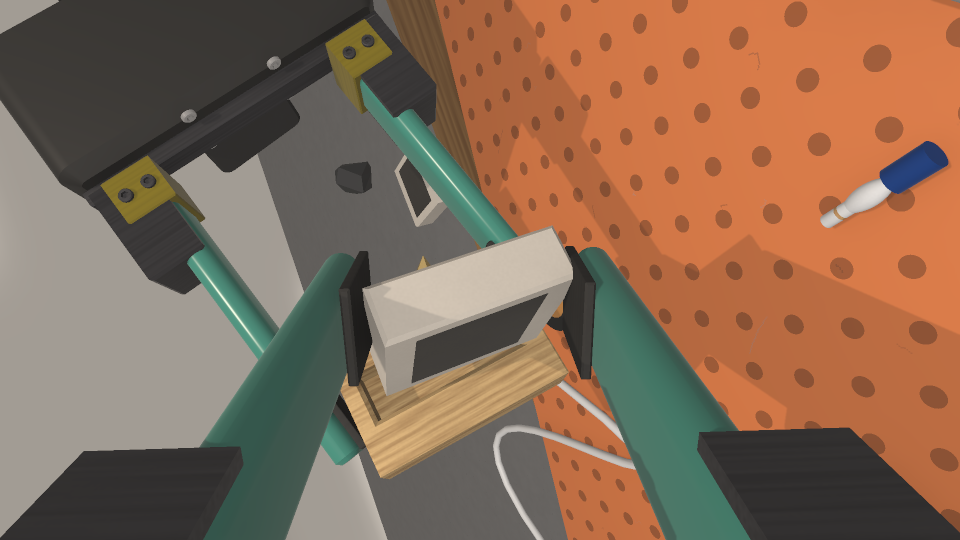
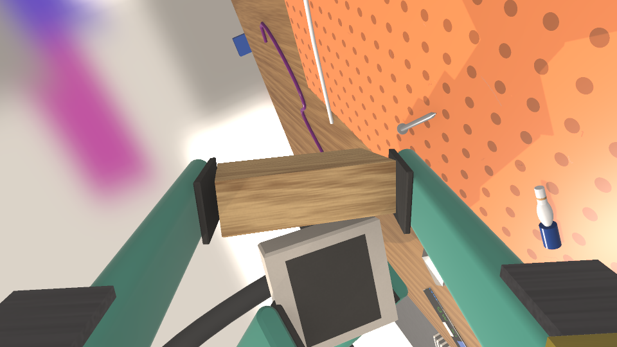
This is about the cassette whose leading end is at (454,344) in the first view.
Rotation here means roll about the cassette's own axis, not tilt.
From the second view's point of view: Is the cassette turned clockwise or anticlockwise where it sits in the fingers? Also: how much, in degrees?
clockwise, 22 degrees

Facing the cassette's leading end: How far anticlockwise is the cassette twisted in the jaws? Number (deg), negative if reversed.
-22

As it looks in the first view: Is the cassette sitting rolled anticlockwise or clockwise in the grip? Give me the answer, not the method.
anticlockwise

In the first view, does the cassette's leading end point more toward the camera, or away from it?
away
